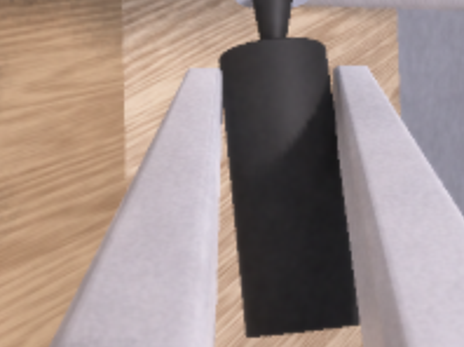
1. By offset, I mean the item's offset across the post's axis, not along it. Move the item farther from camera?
Yes
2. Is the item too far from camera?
No
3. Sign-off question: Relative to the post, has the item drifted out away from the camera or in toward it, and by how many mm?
In toward the camera, 3.2 mm
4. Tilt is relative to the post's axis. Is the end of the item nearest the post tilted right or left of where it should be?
left
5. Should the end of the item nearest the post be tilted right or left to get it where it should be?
right
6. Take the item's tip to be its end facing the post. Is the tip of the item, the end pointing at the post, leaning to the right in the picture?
No
